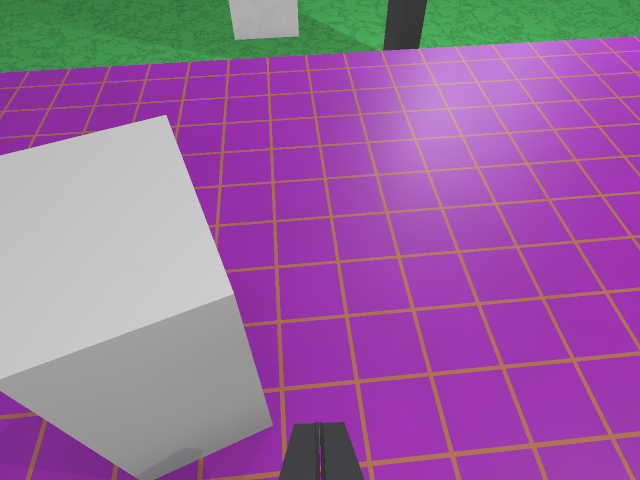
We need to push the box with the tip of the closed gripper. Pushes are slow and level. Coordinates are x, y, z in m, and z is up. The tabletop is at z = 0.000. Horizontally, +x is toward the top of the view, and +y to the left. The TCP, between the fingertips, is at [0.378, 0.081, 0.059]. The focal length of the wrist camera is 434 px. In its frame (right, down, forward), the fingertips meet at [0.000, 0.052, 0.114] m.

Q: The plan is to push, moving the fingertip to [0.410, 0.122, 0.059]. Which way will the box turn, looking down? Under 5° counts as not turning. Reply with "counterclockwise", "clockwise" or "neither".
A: neither

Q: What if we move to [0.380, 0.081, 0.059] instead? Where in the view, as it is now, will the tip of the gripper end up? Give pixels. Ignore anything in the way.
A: [319, 432]

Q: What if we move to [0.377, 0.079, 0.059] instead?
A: [326, 440]

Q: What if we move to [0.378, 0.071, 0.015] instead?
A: [350, 475]

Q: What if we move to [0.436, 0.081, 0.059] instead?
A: [319, 260]

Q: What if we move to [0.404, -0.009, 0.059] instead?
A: [616, 345]

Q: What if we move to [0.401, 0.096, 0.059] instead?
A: [267, 357]
